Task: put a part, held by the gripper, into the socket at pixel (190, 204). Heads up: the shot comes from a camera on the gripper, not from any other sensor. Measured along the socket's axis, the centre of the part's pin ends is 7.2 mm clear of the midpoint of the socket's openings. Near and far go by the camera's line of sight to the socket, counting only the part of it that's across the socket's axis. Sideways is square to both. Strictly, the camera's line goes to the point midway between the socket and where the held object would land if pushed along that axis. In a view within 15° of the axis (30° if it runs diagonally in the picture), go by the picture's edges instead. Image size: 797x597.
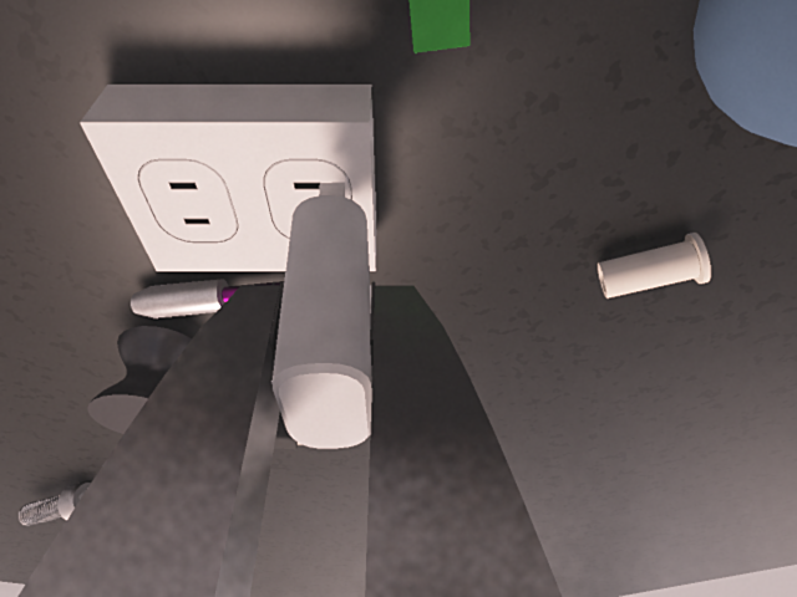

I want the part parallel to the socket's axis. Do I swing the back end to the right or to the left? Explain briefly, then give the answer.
Tip at [334, 203]
50 mm back along its center line: [328, 360]
If it were straight, that would be at [316, 361]
The difference has a component of 10.8 px to the right
At about 4.87 px/mm, that's 10.8 / 4.87 = 2.2 mm
Its back end leans asin(2.2 / 50) = 3° that way, so its tip points to the left
So: Left
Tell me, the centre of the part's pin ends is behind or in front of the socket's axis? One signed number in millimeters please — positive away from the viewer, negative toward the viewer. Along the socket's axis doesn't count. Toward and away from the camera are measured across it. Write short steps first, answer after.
Tip at [334, 203], socket at [190, 204]
Gap along the axis ≈ 7.2 mm
Pushed straight in, it lands at [336, 187]
Its miss has a component of 59.2 px toward the viewer
Scale that way ≈ 2.76 px/mm
Offset = 59.2 / 2.76 = 21.4 mm
So: -21.4
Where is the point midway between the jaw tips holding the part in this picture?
[331, 308]
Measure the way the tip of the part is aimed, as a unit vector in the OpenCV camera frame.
[-0.05, -0.77, 0.64]
